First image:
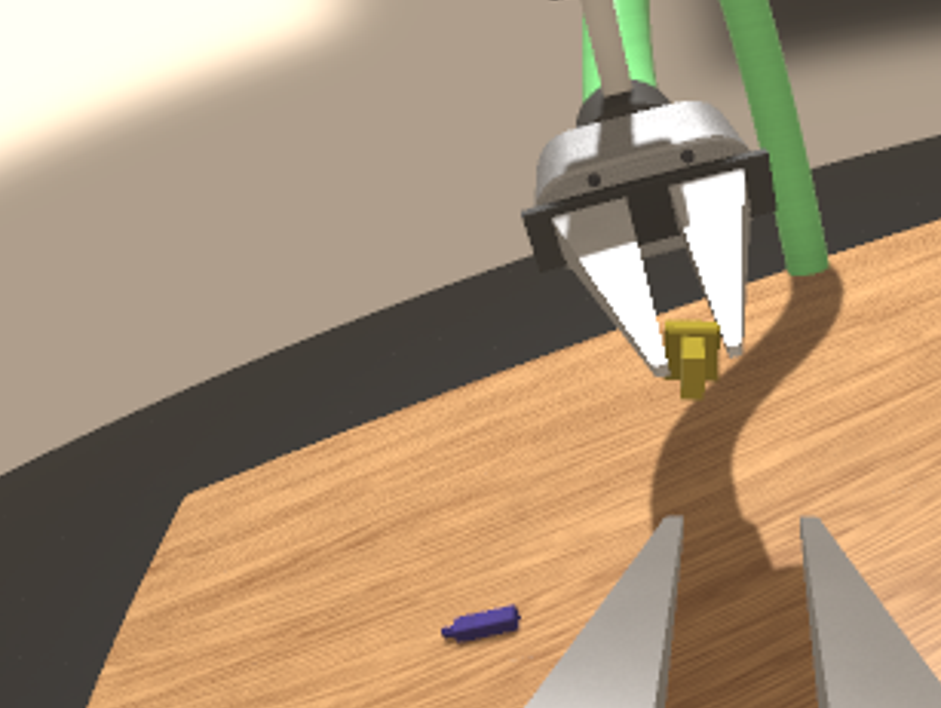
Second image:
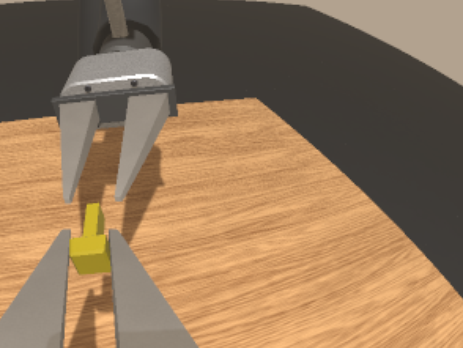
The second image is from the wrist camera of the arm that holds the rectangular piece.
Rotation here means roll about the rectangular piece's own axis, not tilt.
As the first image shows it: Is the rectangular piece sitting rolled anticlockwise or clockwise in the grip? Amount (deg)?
15.9° clockwise
